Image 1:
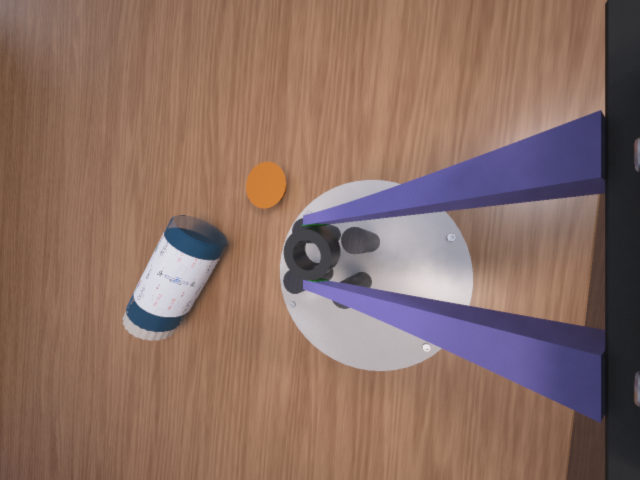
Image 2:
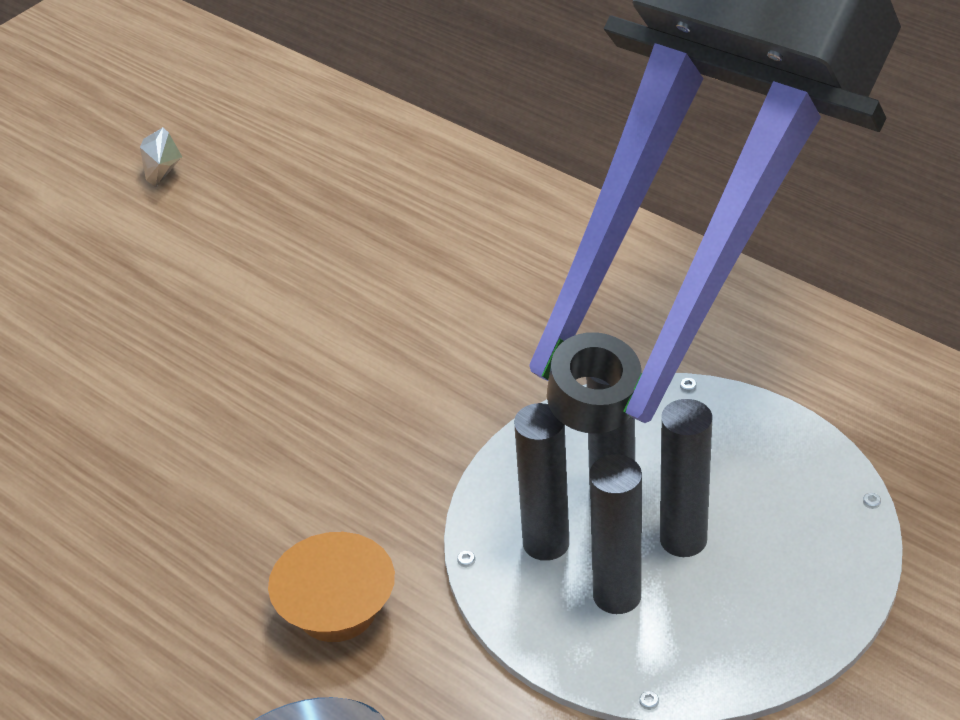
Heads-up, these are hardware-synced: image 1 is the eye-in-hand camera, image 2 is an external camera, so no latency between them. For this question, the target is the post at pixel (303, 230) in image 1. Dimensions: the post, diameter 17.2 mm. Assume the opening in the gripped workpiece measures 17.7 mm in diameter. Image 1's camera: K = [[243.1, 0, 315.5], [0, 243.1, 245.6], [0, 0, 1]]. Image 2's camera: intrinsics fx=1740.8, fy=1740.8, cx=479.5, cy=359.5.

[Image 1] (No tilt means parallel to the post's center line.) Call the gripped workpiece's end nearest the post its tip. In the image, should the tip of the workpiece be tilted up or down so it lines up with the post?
down

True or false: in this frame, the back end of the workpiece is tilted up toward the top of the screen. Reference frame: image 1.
False

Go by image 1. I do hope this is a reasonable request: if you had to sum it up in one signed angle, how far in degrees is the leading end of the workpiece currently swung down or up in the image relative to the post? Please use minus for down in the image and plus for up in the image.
+11.0°

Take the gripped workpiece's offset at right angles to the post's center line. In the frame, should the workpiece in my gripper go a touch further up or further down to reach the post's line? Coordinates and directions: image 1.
up

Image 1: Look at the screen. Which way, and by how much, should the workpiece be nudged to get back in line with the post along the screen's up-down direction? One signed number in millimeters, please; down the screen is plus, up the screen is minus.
-11.7 mm

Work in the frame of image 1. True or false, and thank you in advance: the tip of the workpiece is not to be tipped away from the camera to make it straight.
False

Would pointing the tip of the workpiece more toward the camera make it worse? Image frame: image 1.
Yes

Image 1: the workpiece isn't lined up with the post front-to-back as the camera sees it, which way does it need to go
back, away from the camera

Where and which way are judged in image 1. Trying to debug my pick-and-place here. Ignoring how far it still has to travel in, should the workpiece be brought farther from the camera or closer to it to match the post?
Farther
